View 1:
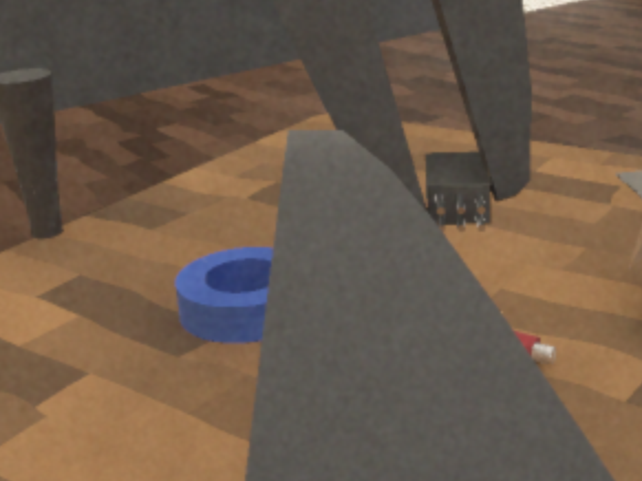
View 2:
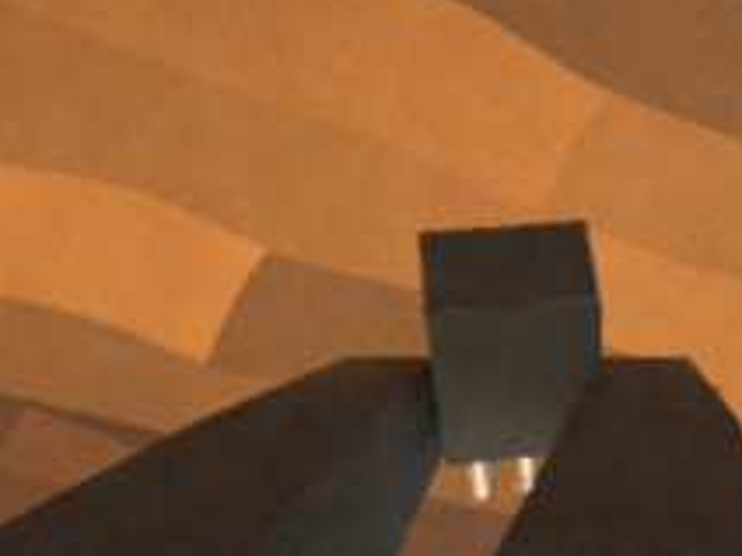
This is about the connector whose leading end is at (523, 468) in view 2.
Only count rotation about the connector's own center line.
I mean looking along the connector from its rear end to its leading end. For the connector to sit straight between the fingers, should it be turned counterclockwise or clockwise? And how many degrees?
Clockwise, 13.1 degrees
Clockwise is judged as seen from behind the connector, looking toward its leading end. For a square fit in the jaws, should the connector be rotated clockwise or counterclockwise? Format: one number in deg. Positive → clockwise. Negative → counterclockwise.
13.1
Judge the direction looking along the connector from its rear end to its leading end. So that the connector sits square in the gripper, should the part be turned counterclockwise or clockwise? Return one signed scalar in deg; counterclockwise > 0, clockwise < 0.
-13.1
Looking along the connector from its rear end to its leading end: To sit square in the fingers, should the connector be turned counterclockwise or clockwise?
Clockwise
